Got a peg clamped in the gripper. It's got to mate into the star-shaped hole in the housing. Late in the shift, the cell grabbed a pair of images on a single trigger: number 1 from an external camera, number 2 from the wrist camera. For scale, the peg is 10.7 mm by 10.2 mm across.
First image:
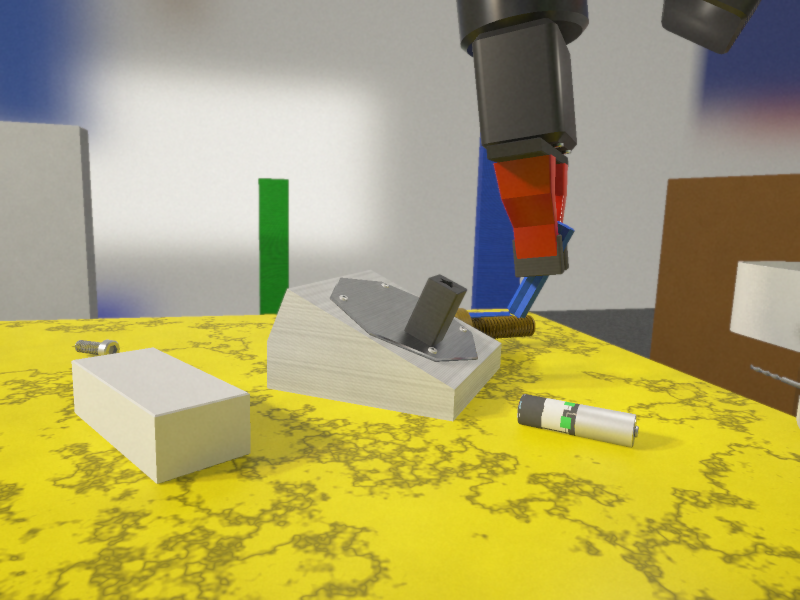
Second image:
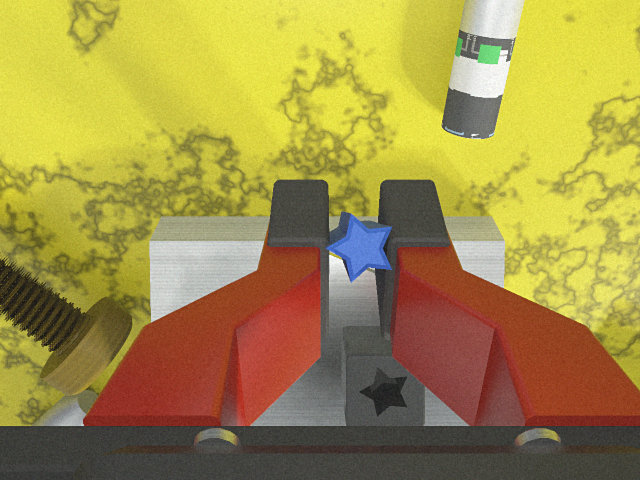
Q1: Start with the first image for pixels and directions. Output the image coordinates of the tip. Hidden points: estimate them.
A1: (514, 314)

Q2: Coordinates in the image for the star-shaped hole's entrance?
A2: (448, 283)

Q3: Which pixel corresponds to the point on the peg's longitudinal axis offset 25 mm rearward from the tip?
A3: (538, 272)

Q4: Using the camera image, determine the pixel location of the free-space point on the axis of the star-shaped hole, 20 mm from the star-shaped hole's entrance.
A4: (464, 249)

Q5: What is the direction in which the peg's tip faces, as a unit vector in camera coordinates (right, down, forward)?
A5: [-0.42, 0.86, 0.30]

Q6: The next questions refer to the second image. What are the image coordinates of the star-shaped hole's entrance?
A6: (385, 391)

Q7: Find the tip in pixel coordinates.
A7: (348, 234)

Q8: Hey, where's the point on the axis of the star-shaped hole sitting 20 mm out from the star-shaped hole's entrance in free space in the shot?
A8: (395, 421)

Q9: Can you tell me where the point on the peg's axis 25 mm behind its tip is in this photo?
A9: (354, 239)

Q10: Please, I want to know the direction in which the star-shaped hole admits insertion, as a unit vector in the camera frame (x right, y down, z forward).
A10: [0.00, -0.08, 1.00]

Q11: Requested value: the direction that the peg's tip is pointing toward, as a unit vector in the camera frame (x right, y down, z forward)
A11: [0.00, -0.05, 1.00]

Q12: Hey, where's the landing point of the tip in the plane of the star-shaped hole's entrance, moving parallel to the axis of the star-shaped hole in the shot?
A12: (348, 234)

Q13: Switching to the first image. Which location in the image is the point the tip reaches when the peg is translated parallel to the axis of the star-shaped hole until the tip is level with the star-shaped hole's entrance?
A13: (514, 314)

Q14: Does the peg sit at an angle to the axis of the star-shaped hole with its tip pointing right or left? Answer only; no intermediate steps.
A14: Left

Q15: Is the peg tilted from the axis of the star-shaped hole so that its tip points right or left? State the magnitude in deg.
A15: 1.5 degrees left

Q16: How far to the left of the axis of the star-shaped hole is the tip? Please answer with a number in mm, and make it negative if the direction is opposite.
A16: -38.0

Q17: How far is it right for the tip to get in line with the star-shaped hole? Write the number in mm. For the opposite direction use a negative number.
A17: -38.0

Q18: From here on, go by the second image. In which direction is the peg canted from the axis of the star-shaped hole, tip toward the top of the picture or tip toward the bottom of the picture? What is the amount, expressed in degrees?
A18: 1.5 degrees down

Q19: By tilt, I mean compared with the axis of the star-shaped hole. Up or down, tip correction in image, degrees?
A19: Up 1.5°
